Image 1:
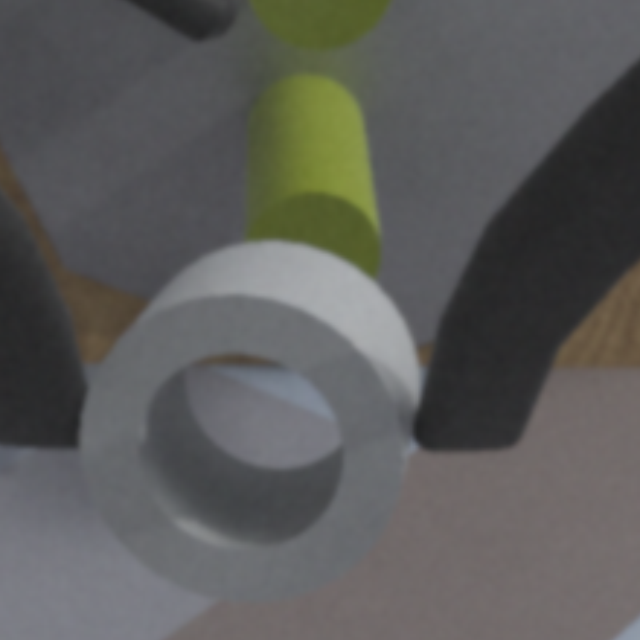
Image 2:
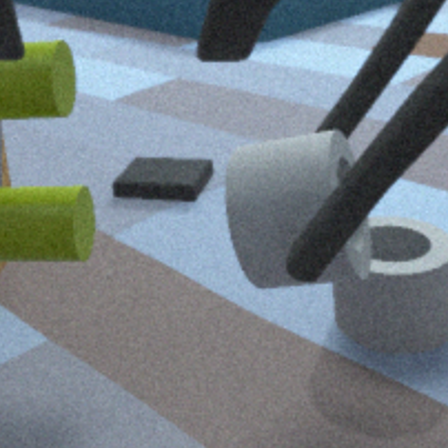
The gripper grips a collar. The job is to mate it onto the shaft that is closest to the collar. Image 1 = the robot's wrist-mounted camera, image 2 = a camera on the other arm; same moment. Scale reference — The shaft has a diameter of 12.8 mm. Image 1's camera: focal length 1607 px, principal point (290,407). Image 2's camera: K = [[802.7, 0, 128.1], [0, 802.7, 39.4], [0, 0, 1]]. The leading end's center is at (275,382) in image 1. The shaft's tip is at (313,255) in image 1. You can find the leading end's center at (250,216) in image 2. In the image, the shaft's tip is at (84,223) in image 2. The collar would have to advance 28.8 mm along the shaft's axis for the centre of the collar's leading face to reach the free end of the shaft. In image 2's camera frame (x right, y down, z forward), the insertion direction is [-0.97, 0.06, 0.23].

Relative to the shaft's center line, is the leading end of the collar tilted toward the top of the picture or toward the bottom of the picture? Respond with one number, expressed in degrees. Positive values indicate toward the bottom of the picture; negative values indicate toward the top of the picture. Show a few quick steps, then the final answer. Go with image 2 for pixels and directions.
Leading end at (250,216)
10 mm back along its center line: (312,208)
If it were straight, that would be at (315,215)
The difference has a component of 7.4 px toward the top of the picture
At about 6.64 px/mm, that's 7.4 / 6.64 = 1.1 mm
Its rear end leans asin(1.1 / 10) = 6° that way, so its leading end points toward the bottom of the picture
=> +6

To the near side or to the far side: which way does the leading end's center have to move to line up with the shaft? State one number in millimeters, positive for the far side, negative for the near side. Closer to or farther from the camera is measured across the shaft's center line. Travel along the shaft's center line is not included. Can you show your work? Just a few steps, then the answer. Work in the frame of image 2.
Image 2: leading end at (250,216), shaft at (84,223)
Image 1: leading end at (275,382), shaft at (313,255)
Let g be the gap along the axis, d the offset away from image 2's camera, and s the offset downward in image 2
s ≈ -0.8 mm
In image 2 it looks 26.2 mm out along the axis: 0.96 g + 0.29 d = 26.2
In image 1 it looks -3.5 mm across the axis (right is positive): 0.86 d - 0.52 s = -3.5
Solving: g = 28.7 mm, d = -4.6 mm
=> +4.6

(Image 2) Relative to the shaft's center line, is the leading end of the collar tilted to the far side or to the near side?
Far side

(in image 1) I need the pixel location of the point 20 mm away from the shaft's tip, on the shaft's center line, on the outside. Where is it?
(319,359)

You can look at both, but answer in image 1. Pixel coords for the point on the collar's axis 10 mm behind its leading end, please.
(254,424)

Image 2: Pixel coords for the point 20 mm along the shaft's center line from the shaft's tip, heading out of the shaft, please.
(200,222)

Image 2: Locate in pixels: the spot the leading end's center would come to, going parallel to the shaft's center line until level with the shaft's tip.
(76,218)

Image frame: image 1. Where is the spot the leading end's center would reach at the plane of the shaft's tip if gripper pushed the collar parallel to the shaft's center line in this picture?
(273,227)

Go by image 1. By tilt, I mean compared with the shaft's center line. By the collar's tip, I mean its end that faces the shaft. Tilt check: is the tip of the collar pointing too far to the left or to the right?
right
